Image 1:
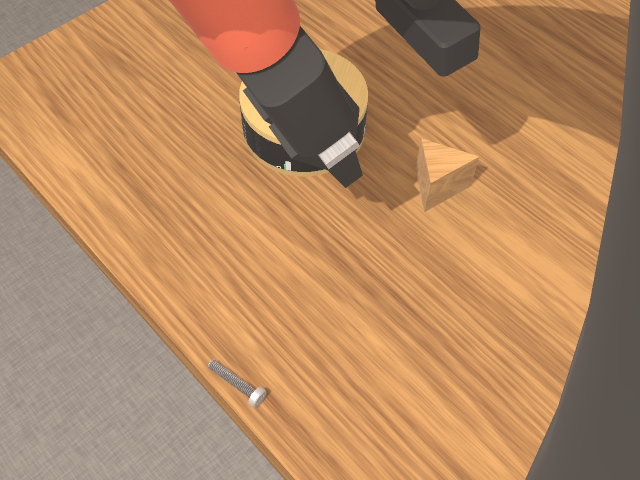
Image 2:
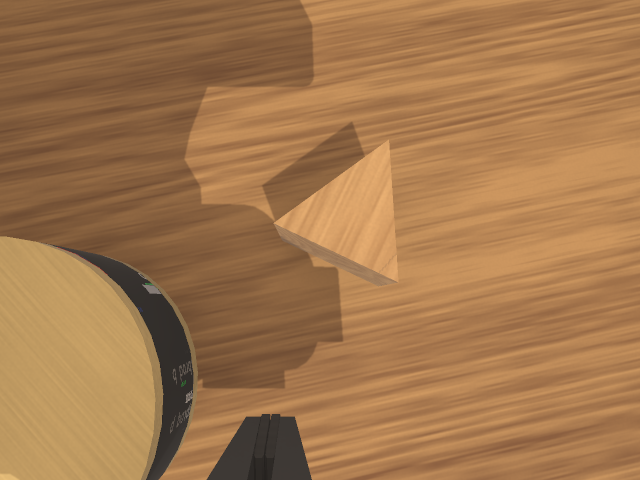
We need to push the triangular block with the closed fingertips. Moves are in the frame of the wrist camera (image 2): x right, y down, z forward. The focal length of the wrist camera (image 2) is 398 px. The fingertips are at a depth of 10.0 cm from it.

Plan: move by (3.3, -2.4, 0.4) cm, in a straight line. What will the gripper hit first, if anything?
Nothing

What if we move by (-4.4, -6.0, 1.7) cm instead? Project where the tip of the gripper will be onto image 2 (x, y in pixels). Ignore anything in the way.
(128, 201)

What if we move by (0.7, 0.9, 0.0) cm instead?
(300, 473)
